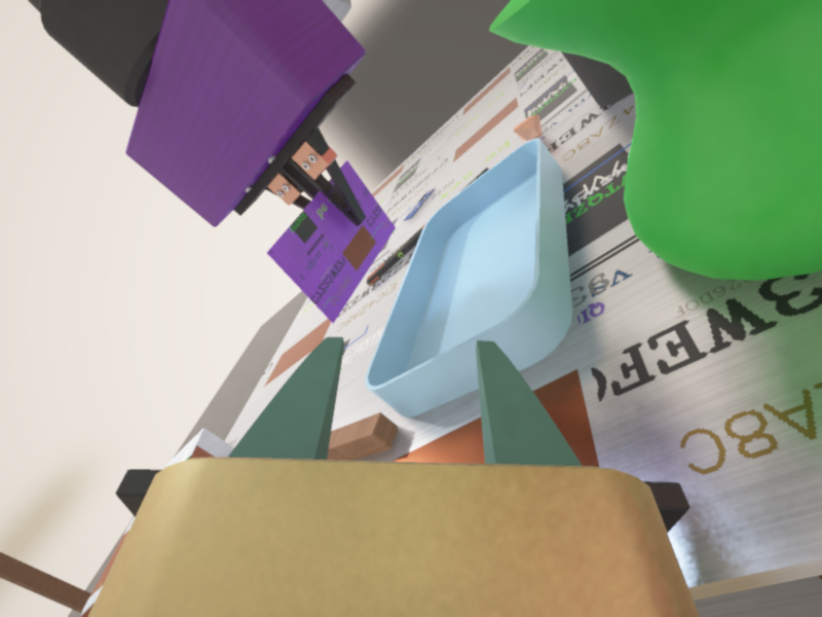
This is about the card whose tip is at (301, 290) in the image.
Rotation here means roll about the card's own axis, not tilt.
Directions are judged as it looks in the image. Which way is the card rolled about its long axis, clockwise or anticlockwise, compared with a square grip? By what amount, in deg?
13° clockwise
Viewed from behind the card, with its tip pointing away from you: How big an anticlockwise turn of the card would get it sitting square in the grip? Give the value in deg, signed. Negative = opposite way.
-13
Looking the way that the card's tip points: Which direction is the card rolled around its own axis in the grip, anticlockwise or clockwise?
anticlockwise
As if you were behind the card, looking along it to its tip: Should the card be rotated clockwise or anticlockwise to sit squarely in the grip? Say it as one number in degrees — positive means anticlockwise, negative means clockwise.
-13
